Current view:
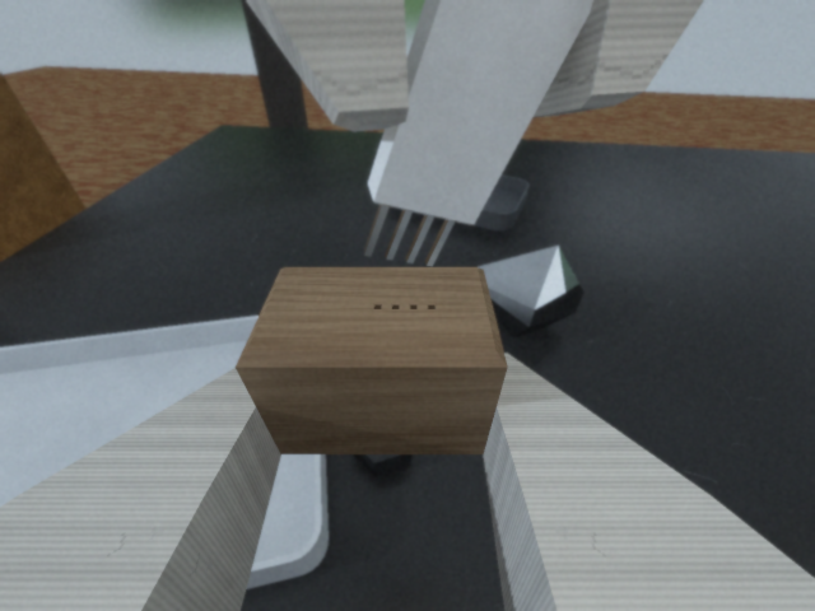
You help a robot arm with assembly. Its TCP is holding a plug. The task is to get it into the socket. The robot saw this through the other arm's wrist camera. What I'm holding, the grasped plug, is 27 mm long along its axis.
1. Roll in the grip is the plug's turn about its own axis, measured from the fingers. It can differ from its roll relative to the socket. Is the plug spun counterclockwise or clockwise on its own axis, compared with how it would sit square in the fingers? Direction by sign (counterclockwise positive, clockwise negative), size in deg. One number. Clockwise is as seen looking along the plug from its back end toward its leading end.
-1
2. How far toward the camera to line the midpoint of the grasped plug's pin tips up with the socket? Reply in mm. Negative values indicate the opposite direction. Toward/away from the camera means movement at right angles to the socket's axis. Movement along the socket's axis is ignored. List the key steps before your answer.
Leading end at (399, 259), socket at (404, 306)
Gap along the axis ≈ 10.7 mm
Pushed straight in, it lands at (401, 325)
Its miss has a component of 18.7 px toward the camera
Scale that way ≈ 5.05 px/mm
Offset = 18.7 / 5.05 = 3.7 mm
Final answer: -3.7
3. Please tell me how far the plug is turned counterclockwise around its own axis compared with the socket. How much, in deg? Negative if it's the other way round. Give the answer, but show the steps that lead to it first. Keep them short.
Across its leading end, its midline runs from (363, 253) to (431, 264)
Matched to the socket, that would run from (363, 248) to (432, 269)
So it's rolled about 15° counterclockwise
Final answer: 15
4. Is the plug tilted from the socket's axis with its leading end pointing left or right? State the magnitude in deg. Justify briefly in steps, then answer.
Leading end at (399, 259)
20 mm back along its center line: (482, 65)
If it were straight, that would be at (392, 46)
The difference has a component of 90.9 px right
At about 12.6 px/mm, that's 90.9 / 12.6 = 7.2 mm
Its back end leans asin(7.2 / 20) = 21° that way, so its leading end points left
Final answer: left, 21°
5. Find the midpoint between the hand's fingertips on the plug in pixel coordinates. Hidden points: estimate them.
(477, 119)
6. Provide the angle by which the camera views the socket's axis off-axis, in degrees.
47°
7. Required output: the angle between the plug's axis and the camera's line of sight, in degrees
58°
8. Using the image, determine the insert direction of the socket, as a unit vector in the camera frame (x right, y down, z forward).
[0.00, 0.75, 0.66]
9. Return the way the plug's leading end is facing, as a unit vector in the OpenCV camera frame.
[-0.36, 0.72, 0.59]
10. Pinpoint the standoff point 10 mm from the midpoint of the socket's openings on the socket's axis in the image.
(403, 246)
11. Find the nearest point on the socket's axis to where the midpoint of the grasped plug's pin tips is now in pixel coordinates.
(403, 241)
